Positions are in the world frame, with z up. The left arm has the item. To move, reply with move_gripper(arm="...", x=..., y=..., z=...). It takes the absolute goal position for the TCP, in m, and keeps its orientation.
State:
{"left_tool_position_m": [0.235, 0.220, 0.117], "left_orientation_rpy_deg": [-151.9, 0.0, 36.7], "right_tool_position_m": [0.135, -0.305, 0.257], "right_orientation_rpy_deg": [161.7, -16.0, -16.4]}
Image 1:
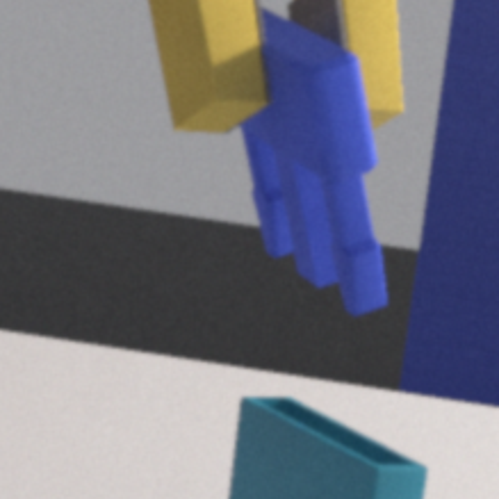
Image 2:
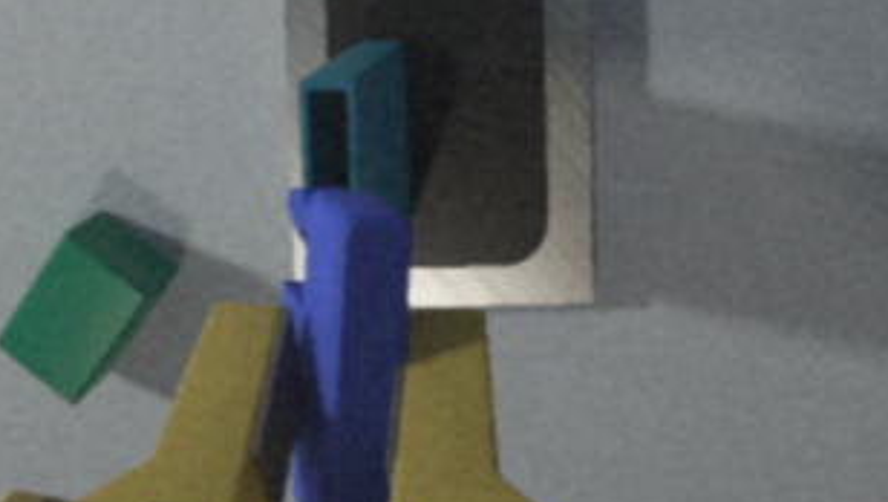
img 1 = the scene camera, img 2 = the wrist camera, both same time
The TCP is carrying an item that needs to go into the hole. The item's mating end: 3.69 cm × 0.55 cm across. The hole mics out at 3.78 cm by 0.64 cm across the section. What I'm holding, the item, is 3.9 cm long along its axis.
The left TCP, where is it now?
[0.235, 0.220, 0.117]
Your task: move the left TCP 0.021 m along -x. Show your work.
Now at [0.235, 0.220, 0.117]
Move by [-0.021, 0.000, 0.000]
x: 0.235 - 0.021 = 0.214
y: 0.220 + 0.000 = 0.220
z: 0.117 + 0.000 = 0.117
Answer: move_gripper(arm="left", x=0.214, y=0.220, z=0.117)
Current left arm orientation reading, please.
[-151.9, 0.0, 36.7]
